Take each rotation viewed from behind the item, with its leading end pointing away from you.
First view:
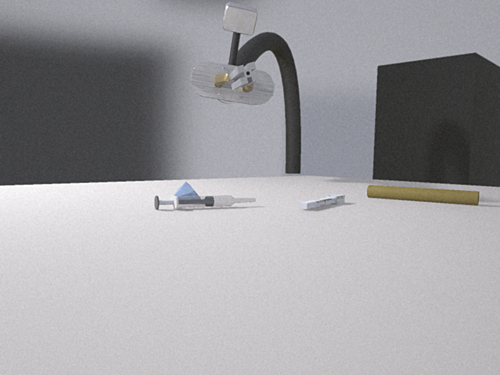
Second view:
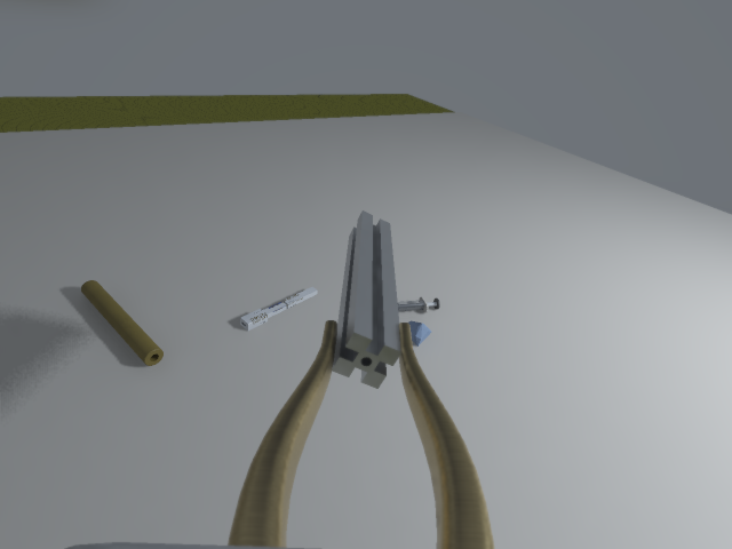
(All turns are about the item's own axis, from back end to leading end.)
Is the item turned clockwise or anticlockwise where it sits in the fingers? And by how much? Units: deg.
Clockwise, 25.1°
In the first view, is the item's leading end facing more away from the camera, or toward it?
Toward
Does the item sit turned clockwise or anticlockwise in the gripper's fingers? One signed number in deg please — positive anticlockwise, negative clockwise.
-25.1
